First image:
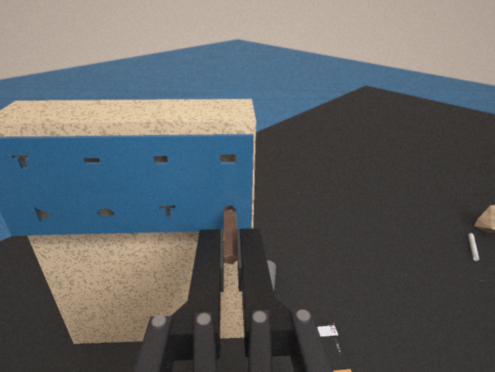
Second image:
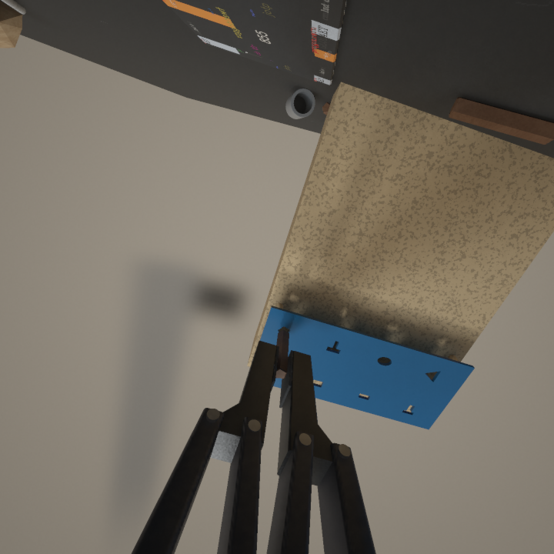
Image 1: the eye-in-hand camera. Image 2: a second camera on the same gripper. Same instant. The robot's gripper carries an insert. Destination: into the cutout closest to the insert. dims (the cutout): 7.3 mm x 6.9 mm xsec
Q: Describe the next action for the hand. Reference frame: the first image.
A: It's lined up and straight, so push it straight in.
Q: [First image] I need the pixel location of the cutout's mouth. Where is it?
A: [229, 210]
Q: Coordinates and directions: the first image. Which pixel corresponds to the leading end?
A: [229, 213]
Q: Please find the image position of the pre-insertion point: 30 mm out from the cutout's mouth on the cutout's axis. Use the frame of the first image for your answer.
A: [229, 249]
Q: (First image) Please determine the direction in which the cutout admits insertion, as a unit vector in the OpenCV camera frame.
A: [-0.04, -0.53, 0.85]
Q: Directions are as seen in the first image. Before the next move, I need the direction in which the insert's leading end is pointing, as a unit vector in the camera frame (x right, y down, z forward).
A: [-0.04, -0.54, 0.84]
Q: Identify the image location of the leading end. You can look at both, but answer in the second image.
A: [283, 334]
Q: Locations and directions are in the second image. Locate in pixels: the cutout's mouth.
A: [284, 331]
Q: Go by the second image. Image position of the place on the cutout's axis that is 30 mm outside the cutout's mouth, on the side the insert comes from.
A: [281, 365]
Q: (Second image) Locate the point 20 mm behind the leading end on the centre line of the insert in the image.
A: [281, 355]
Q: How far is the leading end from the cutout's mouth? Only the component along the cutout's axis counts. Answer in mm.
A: 3 mm
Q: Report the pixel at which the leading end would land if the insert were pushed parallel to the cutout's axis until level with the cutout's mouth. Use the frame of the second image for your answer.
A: [283, 331]
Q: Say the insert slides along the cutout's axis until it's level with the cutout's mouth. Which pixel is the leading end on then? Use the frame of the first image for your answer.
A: [229, 210]
